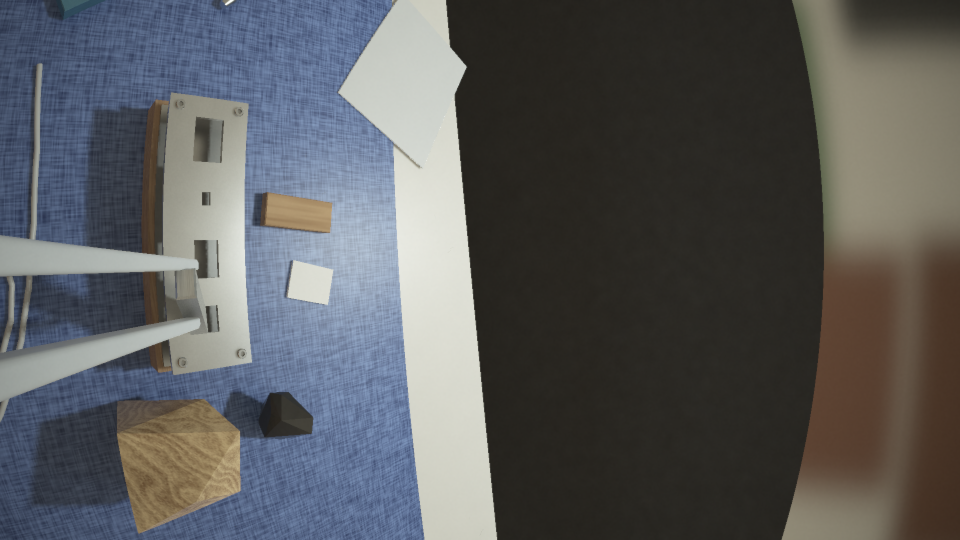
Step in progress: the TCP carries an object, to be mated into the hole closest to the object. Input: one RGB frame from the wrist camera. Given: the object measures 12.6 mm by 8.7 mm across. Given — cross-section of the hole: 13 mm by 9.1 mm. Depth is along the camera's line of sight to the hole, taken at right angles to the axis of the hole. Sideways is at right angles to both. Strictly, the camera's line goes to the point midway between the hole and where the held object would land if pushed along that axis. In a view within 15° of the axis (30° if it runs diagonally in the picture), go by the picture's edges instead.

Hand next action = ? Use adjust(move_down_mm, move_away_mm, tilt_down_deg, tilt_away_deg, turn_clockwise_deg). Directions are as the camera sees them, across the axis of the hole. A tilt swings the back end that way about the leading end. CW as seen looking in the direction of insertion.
adjust(-3.1, 6.7, 16, 31, -2)
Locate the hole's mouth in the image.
[210, 319]
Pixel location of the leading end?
[198, 321]
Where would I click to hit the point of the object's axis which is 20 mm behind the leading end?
[193, 306]
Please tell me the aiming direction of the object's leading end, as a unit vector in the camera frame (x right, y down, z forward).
[-0.43, 0.45, 0.79]
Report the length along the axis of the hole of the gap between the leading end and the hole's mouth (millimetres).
4
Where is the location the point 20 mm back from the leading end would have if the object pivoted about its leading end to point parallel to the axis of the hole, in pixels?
[211, 326]
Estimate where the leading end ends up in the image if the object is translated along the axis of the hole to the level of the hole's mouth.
[196, 320]
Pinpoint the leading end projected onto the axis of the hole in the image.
[212, 320]
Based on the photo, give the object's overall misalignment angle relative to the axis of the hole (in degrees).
34.7
